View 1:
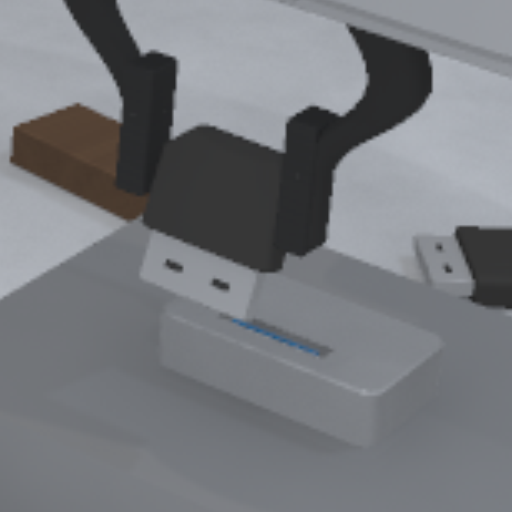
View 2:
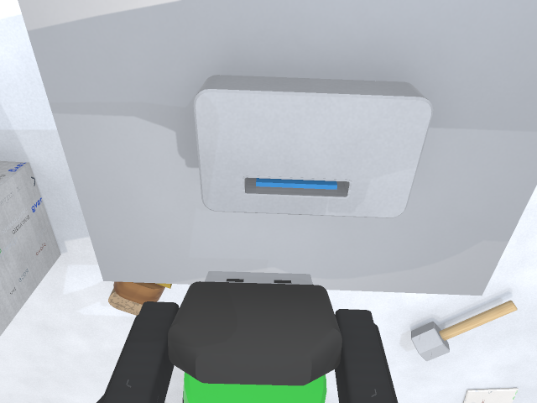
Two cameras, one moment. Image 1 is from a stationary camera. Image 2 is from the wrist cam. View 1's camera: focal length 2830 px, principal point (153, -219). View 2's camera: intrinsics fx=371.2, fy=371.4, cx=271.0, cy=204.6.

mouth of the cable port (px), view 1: (275, 333)
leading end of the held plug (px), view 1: (194, 299)
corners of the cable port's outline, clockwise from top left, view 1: (216, 316), (228, 308), (334, 350), (323, 358)
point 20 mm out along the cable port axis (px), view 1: (284, 248)
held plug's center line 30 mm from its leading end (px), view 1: (235, 161)
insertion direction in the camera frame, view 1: [-0.09, 0.95, 0.30]
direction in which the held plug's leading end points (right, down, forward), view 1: [-0.28, 0.96, 0.02]
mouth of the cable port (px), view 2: (296, 187)
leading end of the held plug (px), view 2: (259, 279)
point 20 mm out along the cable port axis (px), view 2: (299, 236)
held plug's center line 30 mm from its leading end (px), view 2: (254, 352)
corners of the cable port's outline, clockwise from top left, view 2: (244, 177), (349, 181), (347, 197), (244, 193)
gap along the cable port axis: 1.28 cm
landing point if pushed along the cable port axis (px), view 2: (261, 247)
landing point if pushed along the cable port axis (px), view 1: (189, 354)
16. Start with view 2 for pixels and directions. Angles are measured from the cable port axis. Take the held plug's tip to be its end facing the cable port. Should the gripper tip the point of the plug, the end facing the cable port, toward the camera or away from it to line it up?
Toward the camera
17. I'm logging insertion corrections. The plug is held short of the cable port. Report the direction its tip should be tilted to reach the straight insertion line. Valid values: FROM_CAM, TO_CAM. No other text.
TO_CAM
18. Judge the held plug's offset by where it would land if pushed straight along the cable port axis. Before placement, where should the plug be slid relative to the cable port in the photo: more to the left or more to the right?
It should be slid more to the right.
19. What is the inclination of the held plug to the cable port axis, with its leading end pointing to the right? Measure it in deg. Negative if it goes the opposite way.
-1.4
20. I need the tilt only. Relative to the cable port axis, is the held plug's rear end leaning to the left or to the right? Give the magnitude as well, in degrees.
right, 1.4°
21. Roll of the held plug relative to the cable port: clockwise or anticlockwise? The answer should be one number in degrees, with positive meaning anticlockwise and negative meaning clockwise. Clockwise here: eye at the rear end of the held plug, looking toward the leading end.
0.0
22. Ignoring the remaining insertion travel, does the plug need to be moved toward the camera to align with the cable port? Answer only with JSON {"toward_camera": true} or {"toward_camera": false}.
{"toward_camera": true}
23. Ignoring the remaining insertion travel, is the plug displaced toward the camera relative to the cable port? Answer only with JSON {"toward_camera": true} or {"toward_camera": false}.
{"toward_camera": false}
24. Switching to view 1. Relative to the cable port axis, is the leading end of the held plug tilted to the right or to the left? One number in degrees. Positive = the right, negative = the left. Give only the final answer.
-10.3
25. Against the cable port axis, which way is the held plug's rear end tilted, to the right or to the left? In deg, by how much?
right, 10.3°
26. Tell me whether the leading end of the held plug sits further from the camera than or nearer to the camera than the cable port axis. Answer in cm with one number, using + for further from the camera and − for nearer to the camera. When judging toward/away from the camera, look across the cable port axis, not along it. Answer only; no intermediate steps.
-1.36
